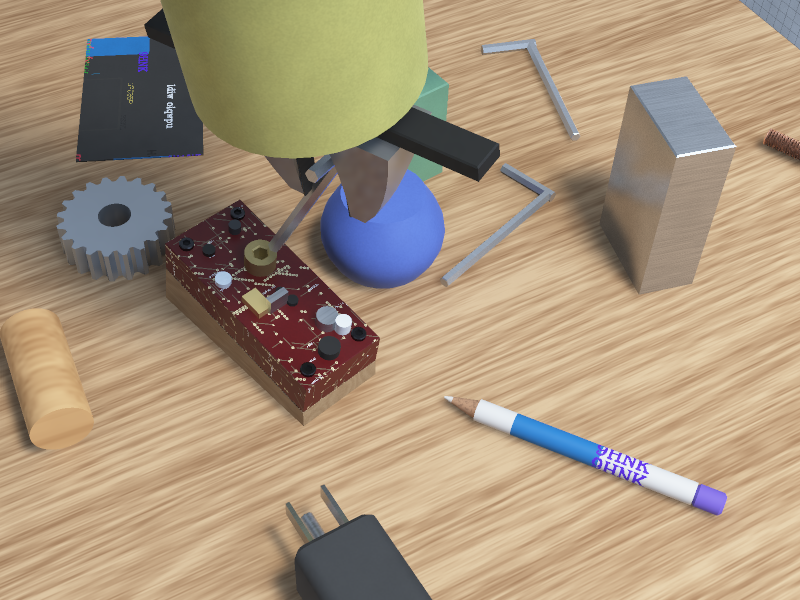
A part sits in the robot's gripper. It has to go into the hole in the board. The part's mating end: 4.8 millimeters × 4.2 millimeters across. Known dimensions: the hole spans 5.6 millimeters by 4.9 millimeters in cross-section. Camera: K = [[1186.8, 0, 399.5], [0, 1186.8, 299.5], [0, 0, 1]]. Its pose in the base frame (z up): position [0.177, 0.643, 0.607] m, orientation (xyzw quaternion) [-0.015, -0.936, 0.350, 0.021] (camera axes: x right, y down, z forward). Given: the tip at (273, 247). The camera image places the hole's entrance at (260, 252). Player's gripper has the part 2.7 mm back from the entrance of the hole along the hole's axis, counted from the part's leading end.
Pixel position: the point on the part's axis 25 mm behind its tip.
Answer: (301, 210)
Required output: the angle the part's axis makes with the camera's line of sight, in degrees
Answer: 38
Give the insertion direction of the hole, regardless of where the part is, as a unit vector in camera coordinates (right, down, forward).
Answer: [-0.13, 0.57, 0.81]
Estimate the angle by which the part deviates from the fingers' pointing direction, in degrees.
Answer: 32
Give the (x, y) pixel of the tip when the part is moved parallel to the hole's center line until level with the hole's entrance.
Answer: (273, 251)
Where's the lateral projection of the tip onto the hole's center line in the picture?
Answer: (261, 248)
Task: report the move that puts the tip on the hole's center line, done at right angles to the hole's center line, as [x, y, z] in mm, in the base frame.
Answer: [4.5, 0.6, 0.4]
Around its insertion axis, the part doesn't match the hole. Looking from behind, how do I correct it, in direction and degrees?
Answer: Clockwise by 12°
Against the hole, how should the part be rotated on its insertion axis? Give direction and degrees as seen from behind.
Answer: Clockwise 12°
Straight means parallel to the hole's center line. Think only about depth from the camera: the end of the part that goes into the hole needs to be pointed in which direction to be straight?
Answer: Toward the camera
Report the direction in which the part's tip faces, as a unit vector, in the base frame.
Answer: [0.42, -0.17, -0.89]
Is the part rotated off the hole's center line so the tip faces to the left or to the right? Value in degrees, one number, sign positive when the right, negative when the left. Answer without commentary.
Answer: -19
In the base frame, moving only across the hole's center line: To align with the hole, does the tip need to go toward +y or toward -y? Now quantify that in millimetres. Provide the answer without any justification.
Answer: 0.6 mm +y
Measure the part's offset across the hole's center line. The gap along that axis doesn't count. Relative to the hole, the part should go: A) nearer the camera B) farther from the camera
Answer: A
